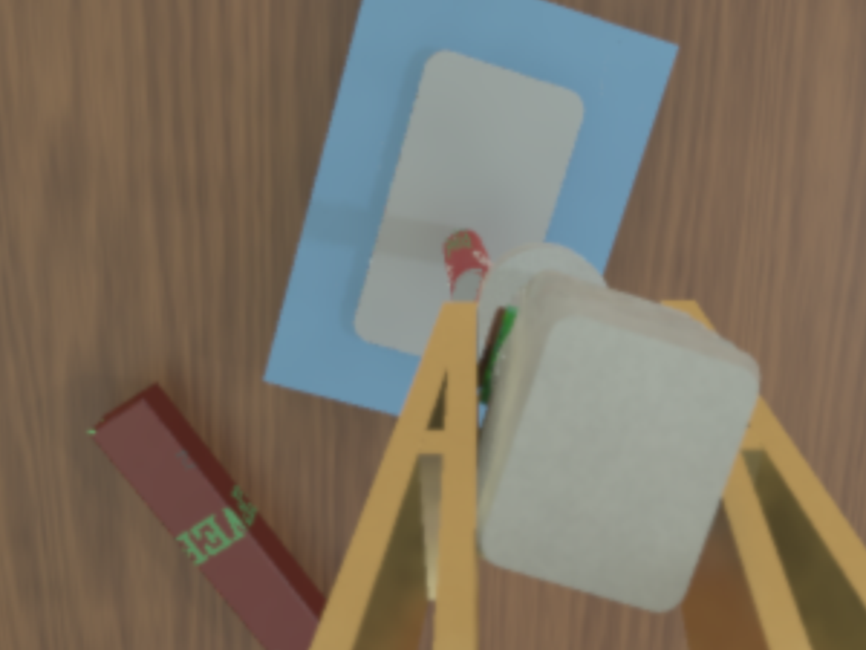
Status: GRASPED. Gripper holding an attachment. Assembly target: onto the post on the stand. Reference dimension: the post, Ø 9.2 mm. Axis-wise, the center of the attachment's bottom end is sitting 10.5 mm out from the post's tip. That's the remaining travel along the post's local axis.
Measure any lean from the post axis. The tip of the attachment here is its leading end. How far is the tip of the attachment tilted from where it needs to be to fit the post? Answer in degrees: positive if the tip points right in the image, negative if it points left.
+4°
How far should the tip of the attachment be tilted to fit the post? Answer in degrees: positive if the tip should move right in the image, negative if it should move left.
-4°
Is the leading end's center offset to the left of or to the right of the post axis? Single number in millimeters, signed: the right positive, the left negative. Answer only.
9.5
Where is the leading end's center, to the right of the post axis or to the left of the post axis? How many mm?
9.5 mm right
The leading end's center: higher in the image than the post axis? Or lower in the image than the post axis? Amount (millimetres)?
1.0 mm higher
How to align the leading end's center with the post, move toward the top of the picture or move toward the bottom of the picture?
Down
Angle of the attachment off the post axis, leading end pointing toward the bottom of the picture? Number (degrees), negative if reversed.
5
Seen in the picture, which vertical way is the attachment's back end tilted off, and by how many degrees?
Up, 5°
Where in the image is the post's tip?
(478, 298)
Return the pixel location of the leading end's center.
(540, 304)
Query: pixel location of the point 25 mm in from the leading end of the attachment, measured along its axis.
(551, 329)
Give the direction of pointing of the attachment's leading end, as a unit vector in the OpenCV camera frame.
[-0.03, -0.16, 0.99]
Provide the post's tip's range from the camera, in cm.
16.9 cm
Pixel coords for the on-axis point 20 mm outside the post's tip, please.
(487, 326)
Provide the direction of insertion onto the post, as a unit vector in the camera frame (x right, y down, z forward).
[-0.10, -0.25, 0.96]
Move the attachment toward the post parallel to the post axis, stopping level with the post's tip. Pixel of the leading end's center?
(532, 291)
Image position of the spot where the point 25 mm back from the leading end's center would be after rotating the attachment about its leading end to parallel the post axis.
(563, 344)
